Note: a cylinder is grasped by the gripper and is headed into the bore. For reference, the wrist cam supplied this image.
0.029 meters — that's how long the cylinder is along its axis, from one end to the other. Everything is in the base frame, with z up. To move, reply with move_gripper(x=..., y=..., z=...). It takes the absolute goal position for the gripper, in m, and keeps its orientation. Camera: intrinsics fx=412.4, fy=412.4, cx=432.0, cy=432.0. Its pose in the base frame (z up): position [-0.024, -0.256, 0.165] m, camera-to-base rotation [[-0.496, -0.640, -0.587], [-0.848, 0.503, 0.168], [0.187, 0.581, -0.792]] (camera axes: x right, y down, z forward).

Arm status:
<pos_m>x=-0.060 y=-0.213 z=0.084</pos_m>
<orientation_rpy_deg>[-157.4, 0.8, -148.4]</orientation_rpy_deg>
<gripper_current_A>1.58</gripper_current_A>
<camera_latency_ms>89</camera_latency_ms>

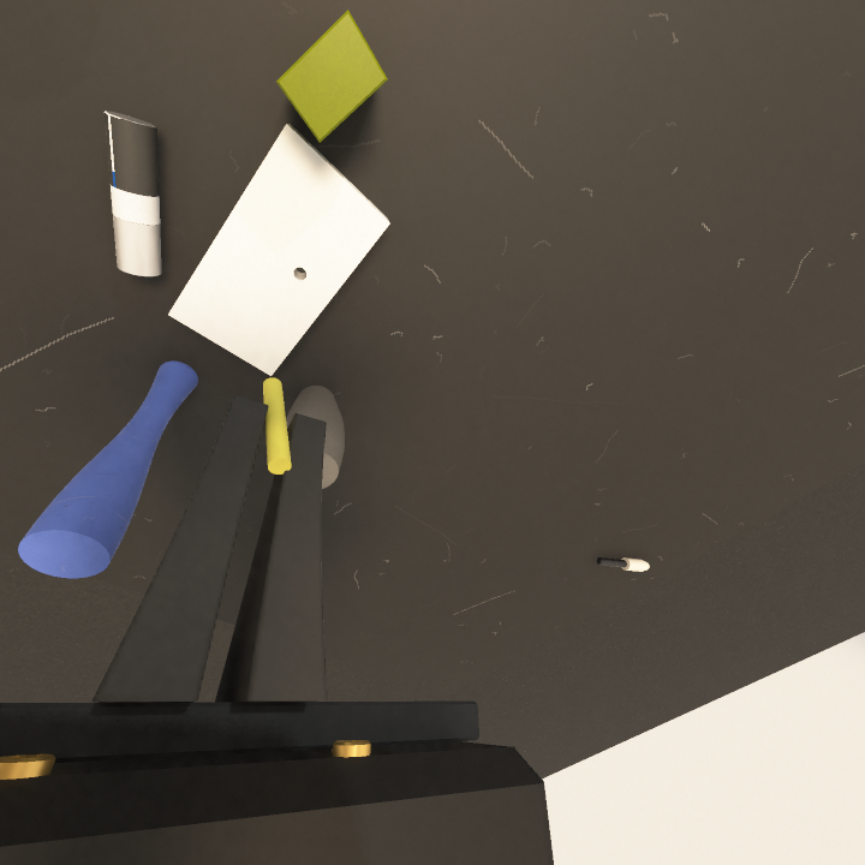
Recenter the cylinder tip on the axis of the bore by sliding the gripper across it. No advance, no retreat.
move_gripper(x=-0.059, y=-0.215, z=0.084)

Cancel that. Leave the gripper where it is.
move_gripper(x=-0.060, y=-0.213, z=0.084)
